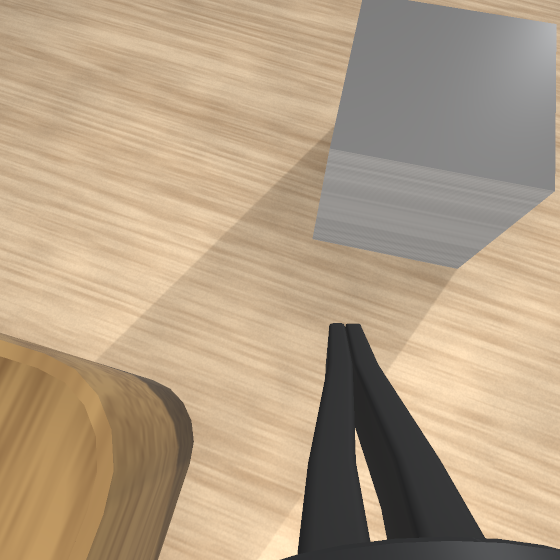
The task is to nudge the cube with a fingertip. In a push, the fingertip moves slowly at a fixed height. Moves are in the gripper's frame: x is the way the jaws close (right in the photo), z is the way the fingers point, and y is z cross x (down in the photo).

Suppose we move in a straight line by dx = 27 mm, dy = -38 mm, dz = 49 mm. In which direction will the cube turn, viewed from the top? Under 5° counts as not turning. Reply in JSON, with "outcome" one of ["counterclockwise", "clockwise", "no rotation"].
{"outcome": "no rotation"}

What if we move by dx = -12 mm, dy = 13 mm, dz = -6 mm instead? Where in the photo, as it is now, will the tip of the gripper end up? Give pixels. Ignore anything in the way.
[302, 391]

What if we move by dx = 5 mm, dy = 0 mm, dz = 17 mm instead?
[349, 309]

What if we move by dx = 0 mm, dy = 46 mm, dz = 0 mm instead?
[331, 440]

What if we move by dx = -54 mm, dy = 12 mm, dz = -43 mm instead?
[116, 521]

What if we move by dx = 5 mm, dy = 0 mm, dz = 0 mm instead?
[358, 345]

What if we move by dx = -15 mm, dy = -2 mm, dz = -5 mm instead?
[291, 353]

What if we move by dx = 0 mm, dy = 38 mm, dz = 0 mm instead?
[332, 426]
